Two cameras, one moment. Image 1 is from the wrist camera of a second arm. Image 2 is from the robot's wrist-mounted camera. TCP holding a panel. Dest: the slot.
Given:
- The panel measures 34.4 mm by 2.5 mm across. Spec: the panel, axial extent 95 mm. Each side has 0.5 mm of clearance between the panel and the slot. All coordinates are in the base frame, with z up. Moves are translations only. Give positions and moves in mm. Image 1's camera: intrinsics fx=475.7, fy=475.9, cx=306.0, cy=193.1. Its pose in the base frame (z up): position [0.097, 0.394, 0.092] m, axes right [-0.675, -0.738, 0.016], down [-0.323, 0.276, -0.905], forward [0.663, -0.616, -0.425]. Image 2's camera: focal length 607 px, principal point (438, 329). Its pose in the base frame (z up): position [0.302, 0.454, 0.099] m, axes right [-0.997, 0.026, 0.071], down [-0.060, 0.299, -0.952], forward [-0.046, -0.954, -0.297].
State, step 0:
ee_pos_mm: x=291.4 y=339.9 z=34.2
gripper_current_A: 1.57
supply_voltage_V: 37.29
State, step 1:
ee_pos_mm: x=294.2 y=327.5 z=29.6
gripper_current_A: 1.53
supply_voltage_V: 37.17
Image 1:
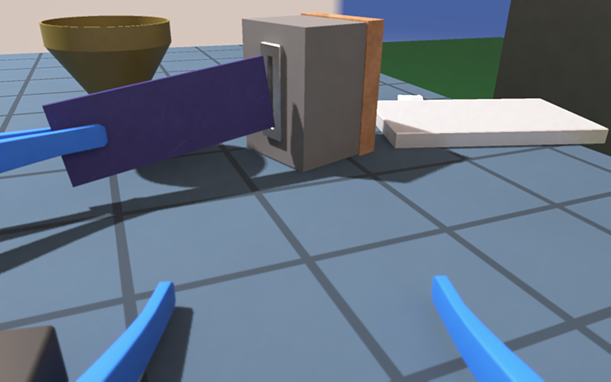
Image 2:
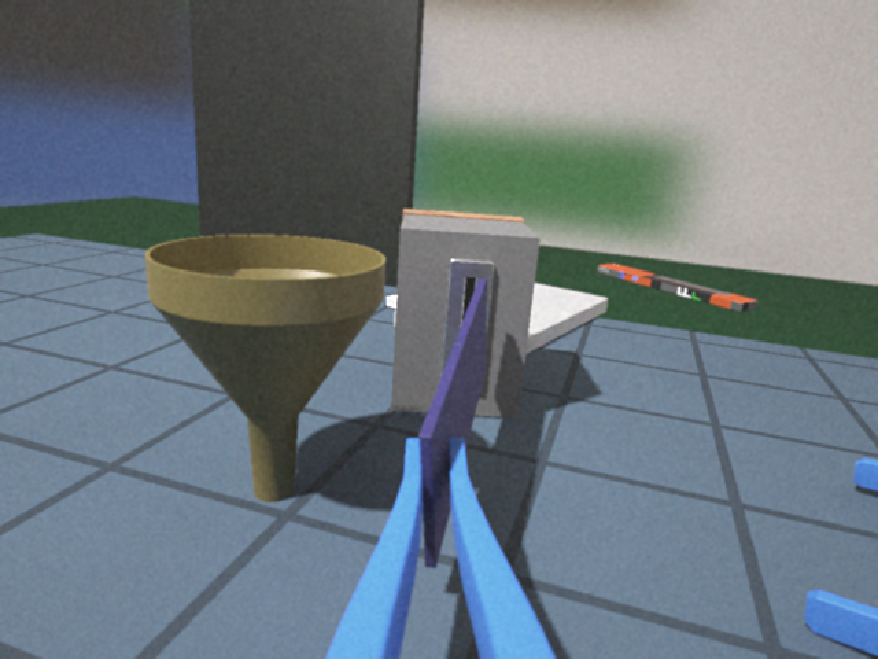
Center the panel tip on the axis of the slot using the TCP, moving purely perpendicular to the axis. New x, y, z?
x=299.4 y=327.4 z=27.4
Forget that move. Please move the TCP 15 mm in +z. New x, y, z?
x=294.2 y=327.5 z=44.6
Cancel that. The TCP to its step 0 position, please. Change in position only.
x=-2.8 y=12.4 z=4.6
